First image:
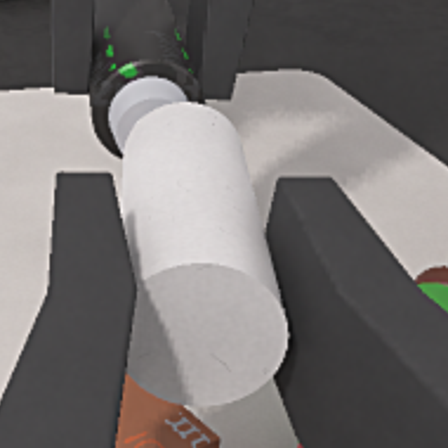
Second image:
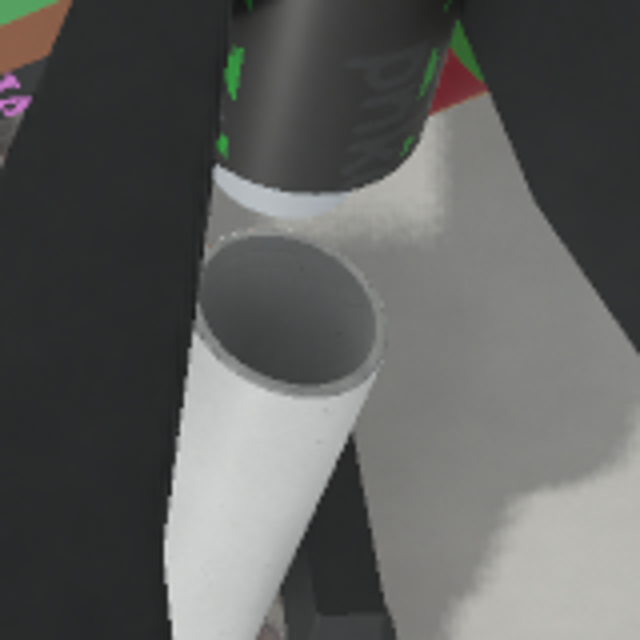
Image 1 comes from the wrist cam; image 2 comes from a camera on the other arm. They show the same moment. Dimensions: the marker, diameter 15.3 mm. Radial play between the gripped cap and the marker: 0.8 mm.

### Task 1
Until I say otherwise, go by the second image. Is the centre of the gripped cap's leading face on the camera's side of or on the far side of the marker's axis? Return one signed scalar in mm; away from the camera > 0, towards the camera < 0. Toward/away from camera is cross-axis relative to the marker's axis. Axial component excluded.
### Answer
-3
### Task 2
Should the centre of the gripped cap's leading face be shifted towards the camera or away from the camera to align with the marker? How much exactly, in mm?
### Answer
Away, 3 mm
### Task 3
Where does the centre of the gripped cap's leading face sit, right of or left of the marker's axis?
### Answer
Right
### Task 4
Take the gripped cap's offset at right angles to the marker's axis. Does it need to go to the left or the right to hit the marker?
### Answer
left
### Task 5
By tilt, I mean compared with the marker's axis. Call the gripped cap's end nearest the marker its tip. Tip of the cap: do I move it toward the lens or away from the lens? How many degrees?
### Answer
Toward the lens, 6°
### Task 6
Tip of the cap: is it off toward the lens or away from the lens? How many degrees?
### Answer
Away from the lens, 6°
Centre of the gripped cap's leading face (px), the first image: (182, 157)
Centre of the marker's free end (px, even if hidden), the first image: (156, 146)
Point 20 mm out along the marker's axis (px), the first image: (170, 201)
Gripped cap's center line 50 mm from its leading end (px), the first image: (197, 324)
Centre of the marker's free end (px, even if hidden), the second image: (273, 190)
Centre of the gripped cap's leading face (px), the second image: (287, 306)
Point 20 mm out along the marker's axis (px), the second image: (247, 312)
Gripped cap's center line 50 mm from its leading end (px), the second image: (186, 573)
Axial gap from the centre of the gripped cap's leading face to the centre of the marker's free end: 12 mm
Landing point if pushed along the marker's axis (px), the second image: (305, 229)
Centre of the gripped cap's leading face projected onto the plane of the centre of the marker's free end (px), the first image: (172, 125)
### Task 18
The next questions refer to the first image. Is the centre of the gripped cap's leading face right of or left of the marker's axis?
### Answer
Right
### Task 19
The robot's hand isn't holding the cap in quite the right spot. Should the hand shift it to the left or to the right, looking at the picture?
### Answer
It should shift it to the left.
